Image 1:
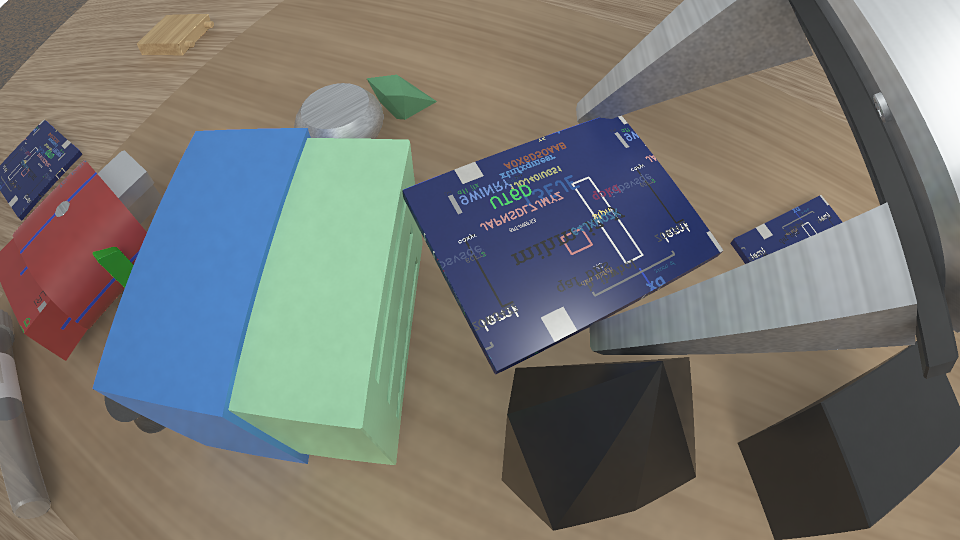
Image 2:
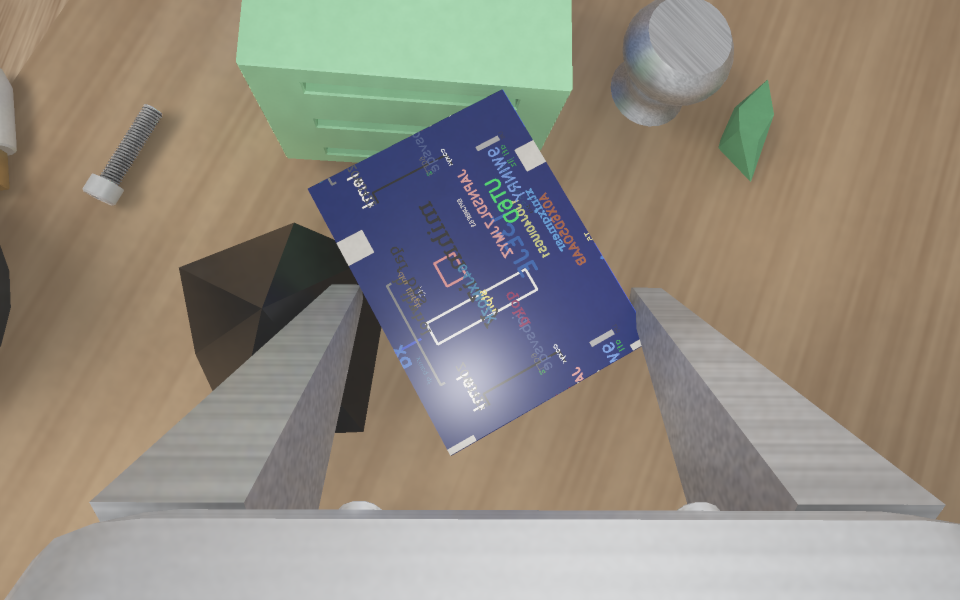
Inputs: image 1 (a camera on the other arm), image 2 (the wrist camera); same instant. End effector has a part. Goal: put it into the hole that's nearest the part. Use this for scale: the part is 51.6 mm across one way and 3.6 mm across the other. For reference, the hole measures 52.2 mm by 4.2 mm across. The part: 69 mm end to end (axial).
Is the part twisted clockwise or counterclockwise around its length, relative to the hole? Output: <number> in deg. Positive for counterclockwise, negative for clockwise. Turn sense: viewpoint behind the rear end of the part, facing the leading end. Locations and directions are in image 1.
6
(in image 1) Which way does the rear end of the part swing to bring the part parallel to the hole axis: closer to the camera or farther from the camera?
closer
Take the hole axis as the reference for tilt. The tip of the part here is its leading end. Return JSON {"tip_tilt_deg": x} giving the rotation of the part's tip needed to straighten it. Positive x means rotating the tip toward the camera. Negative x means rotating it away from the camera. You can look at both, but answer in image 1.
{"tip_tilt_deg": -14}
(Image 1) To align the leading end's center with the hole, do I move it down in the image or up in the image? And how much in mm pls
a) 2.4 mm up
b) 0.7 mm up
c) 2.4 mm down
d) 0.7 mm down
d
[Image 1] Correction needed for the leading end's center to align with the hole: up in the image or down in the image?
down
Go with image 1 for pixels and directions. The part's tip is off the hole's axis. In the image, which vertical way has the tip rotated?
Down
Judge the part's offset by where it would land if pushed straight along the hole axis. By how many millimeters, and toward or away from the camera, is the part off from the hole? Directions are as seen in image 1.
2.9 mm toward the camera.
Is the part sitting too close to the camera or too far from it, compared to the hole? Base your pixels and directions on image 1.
Too close
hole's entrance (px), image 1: (392, 276)
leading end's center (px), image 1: (444, 276)
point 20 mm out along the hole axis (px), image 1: (474, 281)
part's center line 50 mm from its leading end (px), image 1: (616, 201)
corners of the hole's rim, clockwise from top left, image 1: (405, 187), (407, 197), (378, 381), (375, 376)
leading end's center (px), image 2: (407, 140)
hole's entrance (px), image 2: (412, 96)
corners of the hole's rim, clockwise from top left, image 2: (302, 83), (518, 100), (515, 108), (305, 92)
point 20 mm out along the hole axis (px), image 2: (409, 173)
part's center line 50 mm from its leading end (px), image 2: (511, 324)
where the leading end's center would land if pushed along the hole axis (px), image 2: (409, 90)
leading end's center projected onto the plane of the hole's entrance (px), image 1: (390, 273)
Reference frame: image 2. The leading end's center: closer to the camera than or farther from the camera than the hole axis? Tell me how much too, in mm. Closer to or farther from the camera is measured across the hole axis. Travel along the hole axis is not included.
closer, 2.9 mm
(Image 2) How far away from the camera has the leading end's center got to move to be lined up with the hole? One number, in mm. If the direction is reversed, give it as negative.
2.9
